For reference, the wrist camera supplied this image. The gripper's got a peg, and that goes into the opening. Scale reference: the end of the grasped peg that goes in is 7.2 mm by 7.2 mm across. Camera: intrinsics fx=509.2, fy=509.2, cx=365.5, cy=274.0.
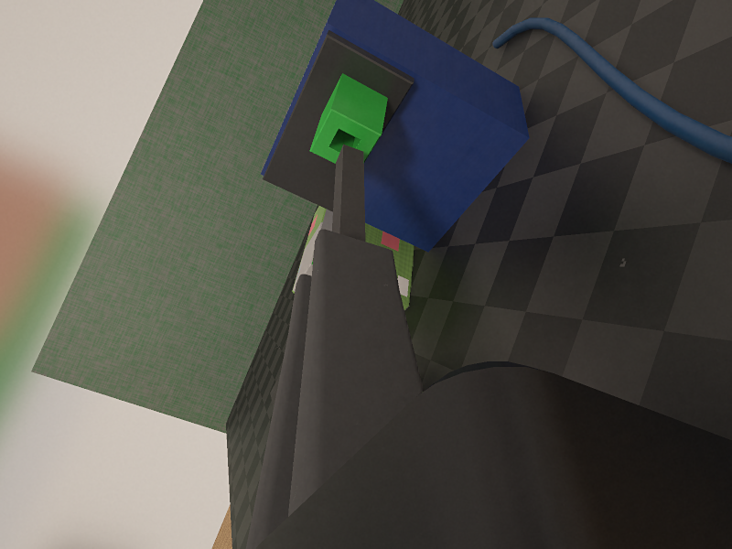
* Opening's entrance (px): (344, 143)
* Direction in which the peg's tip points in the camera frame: [-0.01, -0.68, 0.74]
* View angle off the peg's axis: 30°
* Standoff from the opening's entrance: 4 mm
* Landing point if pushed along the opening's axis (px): (351, 149)
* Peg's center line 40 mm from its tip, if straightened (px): (330, 236)
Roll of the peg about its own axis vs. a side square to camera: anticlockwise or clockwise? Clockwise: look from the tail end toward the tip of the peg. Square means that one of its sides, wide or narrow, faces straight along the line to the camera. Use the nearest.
Clockwise
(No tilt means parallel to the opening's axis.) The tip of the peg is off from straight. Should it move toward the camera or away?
toward
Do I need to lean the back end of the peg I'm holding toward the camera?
No.
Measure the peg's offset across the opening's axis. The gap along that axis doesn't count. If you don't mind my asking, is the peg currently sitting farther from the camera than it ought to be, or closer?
farther
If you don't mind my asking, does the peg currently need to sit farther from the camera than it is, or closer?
closer
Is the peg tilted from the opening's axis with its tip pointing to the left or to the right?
Left
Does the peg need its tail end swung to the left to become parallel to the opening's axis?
Yes
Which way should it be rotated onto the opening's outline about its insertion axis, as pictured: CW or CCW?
CW
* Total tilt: 8°
